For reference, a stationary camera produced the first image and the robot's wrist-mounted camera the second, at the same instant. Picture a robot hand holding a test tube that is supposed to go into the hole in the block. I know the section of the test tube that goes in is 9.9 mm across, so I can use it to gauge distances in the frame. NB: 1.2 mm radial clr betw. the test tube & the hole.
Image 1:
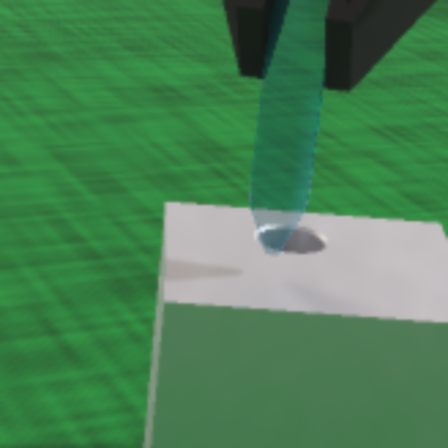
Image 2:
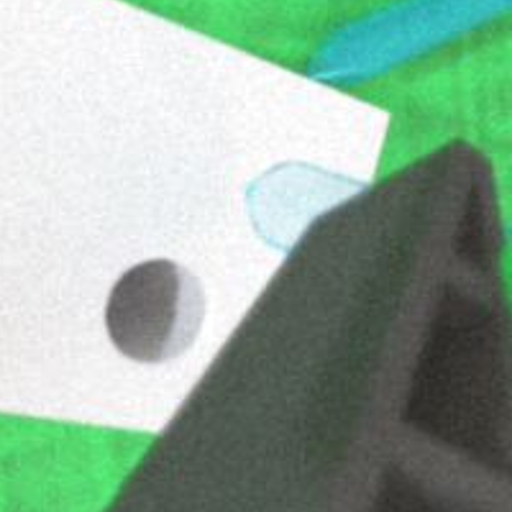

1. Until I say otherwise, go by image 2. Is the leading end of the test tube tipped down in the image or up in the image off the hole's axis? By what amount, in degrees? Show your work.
Leading end at [252, 190]
10 mm back along its center line: [296, 207]
If it were straight, that would be at [300, 200]
The difference has a component of 7.6 px down in the image
At about 9.37 px/mm, that's 7.6 / 9.37 = 0.8 mm
Its tail end leans asin(0.8 / 10) = 5° that way, so its leading end points up in the image
Answer: up, 5°

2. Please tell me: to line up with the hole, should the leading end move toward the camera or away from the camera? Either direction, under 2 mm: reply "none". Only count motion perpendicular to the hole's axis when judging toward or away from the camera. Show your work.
Image 2: leading end at [252, 190], hole at [160, 312]
Image 1: leading end at [271, 252], hole at [291, 238]
Let g be the gap along the axis, d the offset away from image 2's camera, and s the offset downward in image 2
s ≈ -16.1 mm
In image 2 it looks 3.6 mm out along the axis: 0.46 g + 0.88 d + 0.12 s = 3.6
In image 1 it looks -2.8 mm out along the axis: 0.93 g - 0.03 d + 0.37 s = -2.8
Solving: g = 3.5 mm, d = 4.4 mm
Answer: toward
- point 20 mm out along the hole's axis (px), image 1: [304, 132]
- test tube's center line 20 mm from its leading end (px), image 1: [286, 137]
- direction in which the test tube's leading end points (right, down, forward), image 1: [-0.11, 0.97, 0.24]
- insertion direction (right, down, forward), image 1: [-0.10, 0.94, 0.31]
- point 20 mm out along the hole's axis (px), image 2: [250, 349]
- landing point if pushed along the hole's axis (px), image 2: [237, 187]
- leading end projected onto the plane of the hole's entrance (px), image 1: [269, 272]

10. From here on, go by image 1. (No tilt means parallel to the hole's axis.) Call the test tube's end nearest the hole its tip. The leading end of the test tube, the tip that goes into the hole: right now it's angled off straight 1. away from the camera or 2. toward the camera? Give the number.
2

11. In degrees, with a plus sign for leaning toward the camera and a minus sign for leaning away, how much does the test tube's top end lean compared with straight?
-5°
